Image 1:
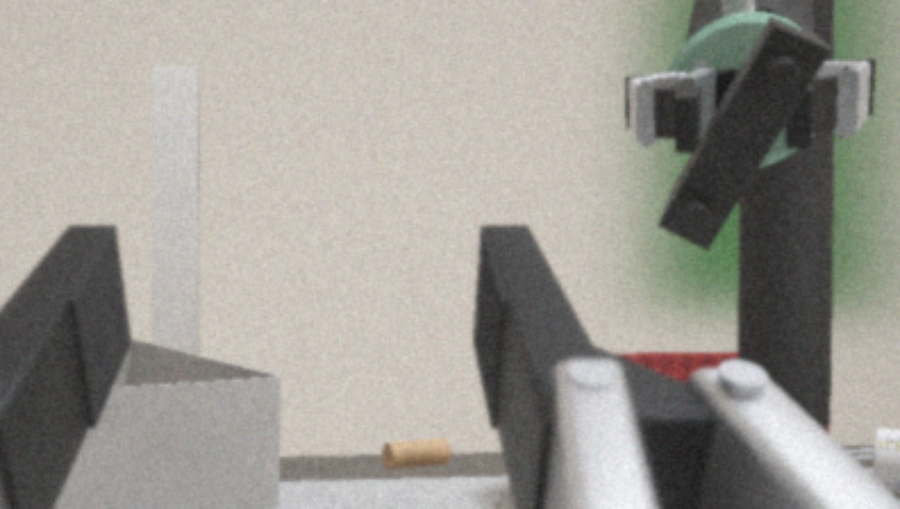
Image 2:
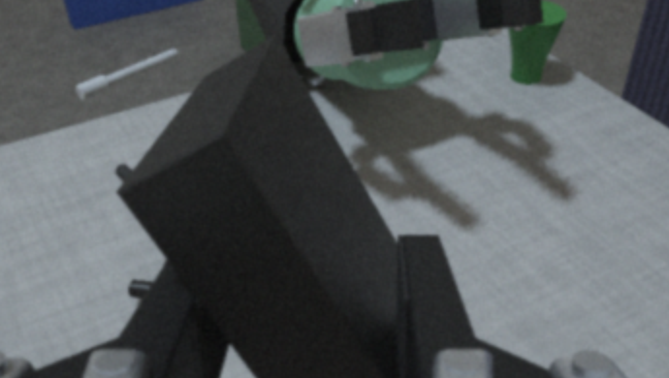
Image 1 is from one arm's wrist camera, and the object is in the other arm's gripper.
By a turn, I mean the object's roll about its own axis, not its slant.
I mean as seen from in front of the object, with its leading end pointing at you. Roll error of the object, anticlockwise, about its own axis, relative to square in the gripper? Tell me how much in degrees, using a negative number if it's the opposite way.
-29
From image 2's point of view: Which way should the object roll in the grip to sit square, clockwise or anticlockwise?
clockwise
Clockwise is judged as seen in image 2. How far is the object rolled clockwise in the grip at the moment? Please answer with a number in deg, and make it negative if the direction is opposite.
-29
